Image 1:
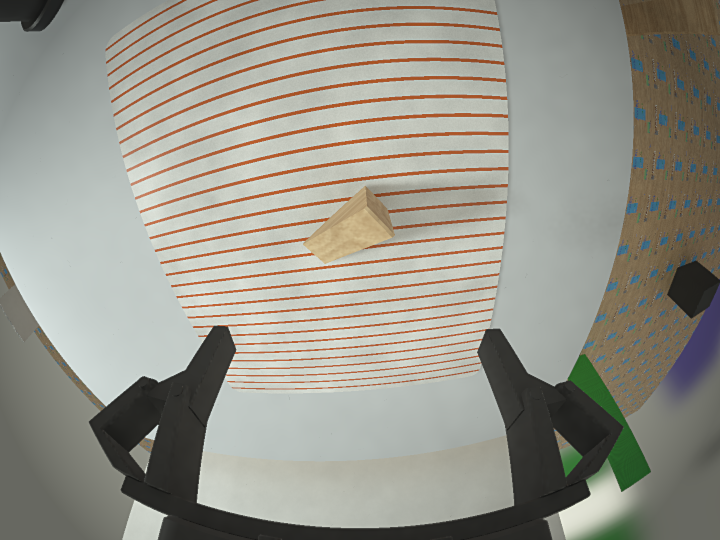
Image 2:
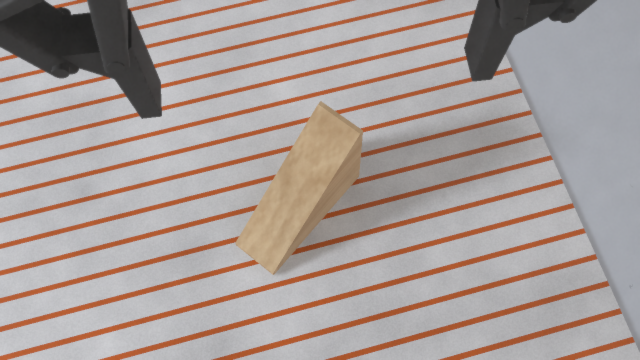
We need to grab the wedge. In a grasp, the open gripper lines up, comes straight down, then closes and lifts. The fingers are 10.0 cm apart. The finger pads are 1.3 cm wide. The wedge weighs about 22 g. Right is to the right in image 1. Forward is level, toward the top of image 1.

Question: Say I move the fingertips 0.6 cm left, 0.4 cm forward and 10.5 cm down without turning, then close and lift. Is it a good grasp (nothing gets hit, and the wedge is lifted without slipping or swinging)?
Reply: Yes

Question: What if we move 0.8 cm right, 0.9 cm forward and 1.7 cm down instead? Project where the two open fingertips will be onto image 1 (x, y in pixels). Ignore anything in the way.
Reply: (257, 296) and (490, 298)

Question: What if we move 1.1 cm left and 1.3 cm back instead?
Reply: (218, 357) and (449, 363)

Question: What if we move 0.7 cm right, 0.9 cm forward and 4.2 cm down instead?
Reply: (270, 266) and (470, 268)

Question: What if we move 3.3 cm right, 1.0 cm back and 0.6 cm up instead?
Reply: (313, 370) and (542, 358)
